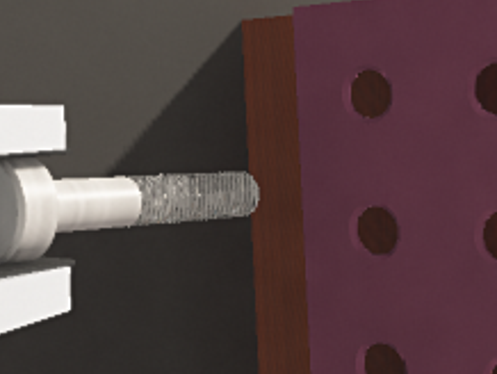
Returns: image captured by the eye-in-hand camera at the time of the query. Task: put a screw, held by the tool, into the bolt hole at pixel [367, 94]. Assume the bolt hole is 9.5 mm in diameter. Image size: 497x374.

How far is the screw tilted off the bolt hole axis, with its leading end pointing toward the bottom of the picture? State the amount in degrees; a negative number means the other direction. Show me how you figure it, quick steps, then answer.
Leading end at [242, 193]
50 mm back along its center line: [18, 208]
If it were straight, that would be at [29, 228]
The difference has a component of 20.5 px toward the top of the picture
At about 7.02 px/mm, that's 20.5 / 7.02 = 2.9 mm
Its rear end leans asin(2.9 / 50) = 3° that way, so its leading end points toward the bottom of the picture
=> 3
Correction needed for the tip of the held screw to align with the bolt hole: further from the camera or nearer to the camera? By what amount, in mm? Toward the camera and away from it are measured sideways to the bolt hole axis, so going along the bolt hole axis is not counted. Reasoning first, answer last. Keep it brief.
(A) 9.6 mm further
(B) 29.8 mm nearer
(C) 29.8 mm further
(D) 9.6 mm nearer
Leading end at [242, 193], bolt hole at [367, 94]
Gap along the axis ≈ 30.1 mm
Pushed straight in, it lands at [335, 178]
Its miss has a component of 41.7 px further from the camera
Scale that way ≈ 4.36 px/mm
Offset = 41.7 / 4.36 = 9.6 mm
=> D
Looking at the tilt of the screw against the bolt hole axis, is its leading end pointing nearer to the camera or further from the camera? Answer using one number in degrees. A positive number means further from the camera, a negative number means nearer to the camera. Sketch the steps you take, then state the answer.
Leading end at [242, 193]
50 mm back along its center line: [18, 208]
If it were straight, that would be at [29, 228]
The difference has a component of 9.8 px further from the camera
At about 4.59 px/mm, that's 9.8 / 4.59 = 2.1 mm
Its rear end leans asin(2.1 / 50) = 2° that way, so its leading end points nearer to the camera
=> -2
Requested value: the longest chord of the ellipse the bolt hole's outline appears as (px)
49 px
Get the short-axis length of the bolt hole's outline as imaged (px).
42 px
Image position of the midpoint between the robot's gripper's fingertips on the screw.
[40, 205]
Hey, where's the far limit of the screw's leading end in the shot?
[226, 195]
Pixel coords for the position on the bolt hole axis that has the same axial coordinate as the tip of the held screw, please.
[276, 99]
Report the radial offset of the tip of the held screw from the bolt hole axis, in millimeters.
18.4 mm
